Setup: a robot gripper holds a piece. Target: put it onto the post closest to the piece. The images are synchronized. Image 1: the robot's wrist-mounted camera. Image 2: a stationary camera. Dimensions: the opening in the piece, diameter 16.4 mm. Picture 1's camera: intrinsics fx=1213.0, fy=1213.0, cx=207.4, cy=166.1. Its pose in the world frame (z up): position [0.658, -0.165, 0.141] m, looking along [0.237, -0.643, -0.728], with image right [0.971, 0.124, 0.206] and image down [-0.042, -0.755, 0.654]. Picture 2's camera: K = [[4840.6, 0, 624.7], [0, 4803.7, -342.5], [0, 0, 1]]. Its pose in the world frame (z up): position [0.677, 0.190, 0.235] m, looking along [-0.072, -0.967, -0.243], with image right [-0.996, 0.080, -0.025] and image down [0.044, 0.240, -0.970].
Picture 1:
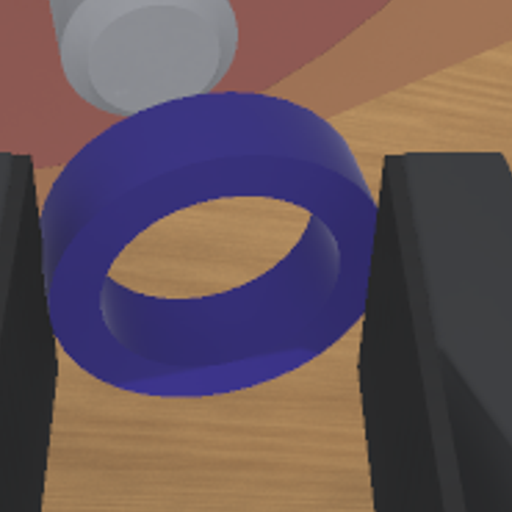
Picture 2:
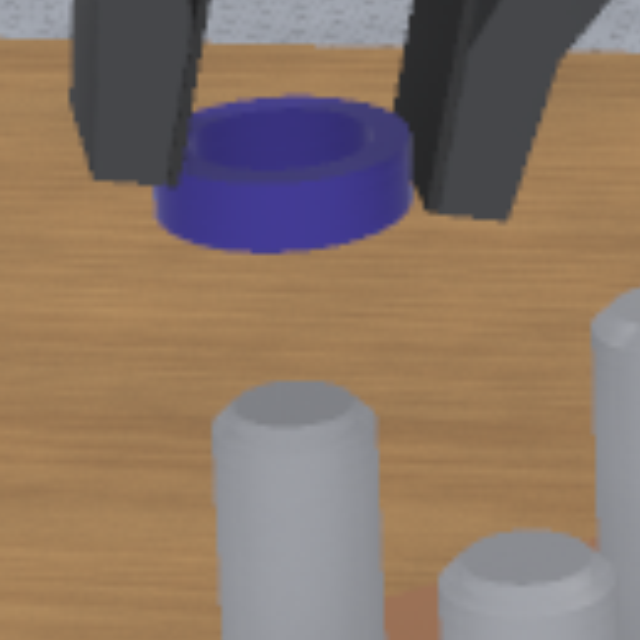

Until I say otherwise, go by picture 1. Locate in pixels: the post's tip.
(154, 61)
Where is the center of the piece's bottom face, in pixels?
(201, 219)
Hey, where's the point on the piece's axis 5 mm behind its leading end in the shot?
(216, 269)
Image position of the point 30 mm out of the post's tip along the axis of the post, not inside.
(235, 335)
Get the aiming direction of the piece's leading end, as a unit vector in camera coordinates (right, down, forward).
[-0.21, -0.65, 0.73]
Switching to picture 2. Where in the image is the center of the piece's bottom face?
(283, 207)
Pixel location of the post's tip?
(293, 403)
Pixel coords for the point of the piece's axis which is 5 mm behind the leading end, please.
(281, 155)
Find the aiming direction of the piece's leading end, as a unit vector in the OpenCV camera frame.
[0.03, 0.97, 0.24]
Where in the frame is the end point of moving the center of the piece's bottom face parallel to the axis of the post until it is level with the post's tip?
(292, 403)
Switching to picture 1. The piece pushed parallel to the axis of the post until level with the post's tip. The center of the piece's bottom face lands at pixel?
(155, 61)
